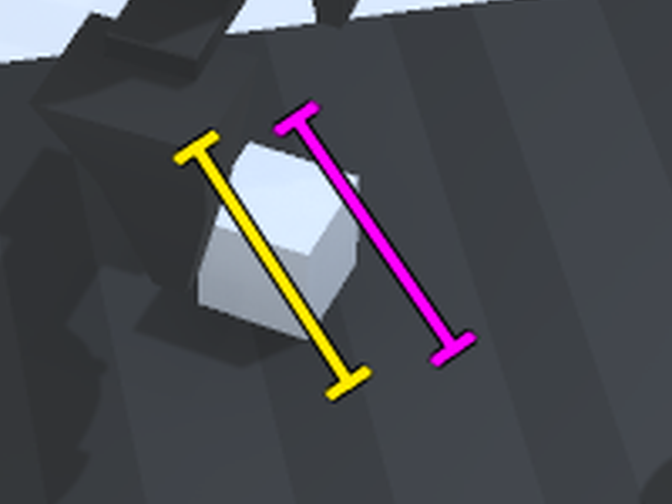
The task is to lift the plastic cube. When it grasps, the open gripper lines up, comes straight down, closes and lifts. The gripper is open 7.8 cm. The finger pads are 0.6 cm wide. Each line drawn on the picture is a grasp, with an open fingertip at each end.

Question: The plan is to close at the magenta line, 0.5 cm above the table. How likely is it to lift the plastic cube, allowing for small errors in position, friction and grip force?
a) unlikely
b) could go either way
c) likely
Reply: a
